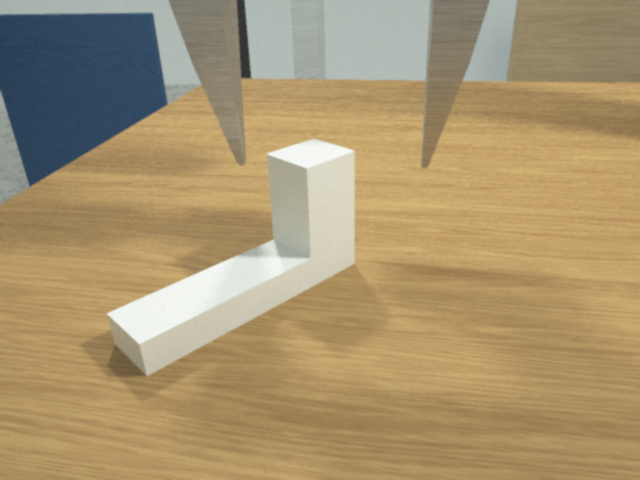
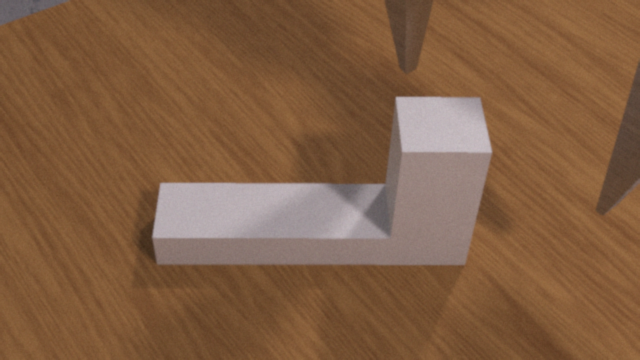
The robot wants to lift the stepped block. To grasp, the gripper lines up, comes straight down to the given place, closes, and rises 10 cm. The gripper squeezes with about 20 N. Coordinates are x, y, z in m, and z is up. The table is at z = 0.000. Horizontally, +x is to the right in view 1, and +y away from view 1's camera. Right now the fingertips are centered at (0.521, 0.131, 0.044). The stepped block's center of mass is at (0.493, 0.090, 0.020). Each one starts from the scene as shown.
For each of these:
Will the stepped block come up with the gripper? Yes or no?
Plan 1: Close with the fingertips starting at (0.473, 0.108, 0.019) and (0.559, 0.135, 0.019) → Yes
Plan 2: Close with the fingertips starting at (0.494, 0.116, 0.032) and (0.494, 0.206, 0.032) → No
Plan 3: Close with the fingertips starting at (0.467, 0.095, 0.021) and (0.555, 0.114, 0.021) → Yes
